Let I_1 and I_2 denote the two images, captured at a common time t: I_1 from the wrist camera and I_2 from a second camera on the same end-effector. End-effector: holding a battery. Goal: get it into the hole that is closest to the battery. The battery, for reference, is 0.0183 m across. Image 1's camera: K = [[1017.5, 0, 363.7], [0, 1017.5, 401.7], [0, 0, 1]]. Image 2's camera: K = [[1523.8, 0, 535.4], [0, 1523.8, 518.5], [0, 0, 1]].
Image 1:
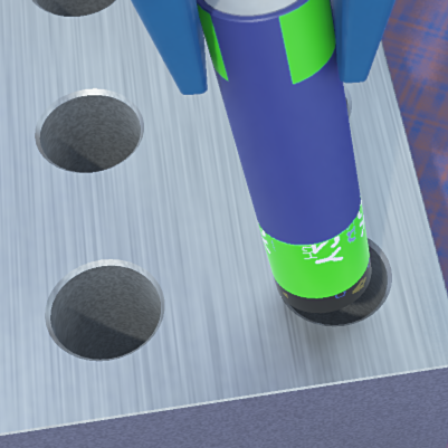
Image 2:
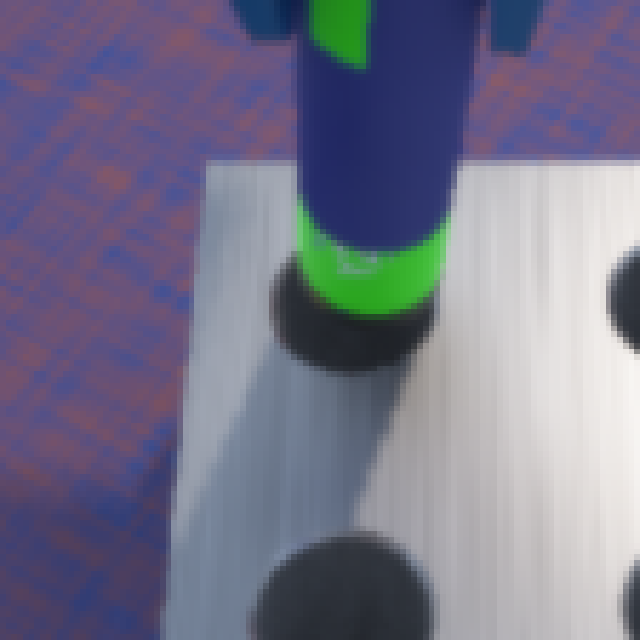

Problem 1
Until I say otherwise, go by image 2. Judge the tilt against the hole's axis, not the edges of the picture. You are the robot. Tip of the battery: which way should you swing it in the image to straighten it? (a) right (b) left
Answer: a

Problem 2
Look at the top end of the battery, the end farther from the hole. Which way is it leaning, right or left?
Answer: Right

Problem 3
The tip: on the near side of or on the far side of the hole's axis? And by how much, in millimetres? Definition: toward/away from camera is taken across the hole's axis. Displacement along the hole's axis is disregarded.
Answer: 2 mm to the far side

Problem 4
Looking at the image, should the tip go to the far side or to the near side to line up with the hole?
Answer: near side

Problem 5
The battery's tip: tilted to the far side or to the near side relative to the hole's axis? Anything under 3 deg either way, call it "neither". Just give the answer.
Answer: far side

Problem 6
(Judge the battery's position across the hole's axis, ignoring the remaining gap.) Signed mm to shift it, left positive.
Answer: 3 mm

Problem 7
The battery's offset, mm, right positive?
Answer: 3 mm

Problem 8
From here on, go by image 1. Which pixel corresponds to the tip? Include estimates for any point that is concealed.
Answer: x=323, y=274

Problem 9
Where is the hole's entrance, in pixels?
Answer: x=334, y=276

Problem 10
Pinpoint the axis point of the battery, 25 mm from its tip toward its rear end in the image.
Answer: x=303, y=182

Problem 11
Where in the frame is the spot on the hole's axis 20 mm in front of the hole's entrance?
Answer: x=334, y=213

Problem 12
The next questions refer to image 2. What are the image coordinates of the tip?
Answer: x=370, y=268

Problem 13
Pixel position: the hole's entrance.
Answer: x=354, y=302

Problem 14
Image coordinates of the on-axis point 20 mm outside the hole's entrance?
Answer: x=340, y=205

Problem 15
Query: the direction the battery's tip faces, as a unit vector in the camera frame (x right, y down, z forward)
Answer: [-0.13, 0.34, 0.93]

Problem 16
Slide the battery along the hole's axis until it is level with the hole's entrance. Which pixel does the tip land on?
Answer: x=373, y=288

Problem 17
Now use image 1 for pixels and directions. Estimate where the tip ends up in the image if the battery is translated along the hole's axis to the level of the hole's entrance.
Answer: x=323, y=287

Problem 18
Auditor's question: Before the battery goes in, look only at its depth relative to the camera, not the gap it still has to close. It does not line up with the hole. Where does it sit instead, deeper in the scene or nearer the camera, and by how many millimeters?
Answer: Nearer the camera, 3 mm
